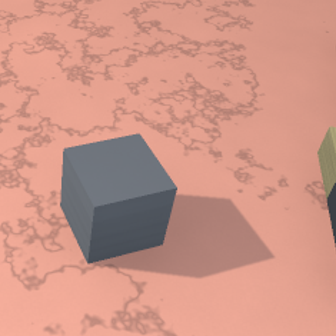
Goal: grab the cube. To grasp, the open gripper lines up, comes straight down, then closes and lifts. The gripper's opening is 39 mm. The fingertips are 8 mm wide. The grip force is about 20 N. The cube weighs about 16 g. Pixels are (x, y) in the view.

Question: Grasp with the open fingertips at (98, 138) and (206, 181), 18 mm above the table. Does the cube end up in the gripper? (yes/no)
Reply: no
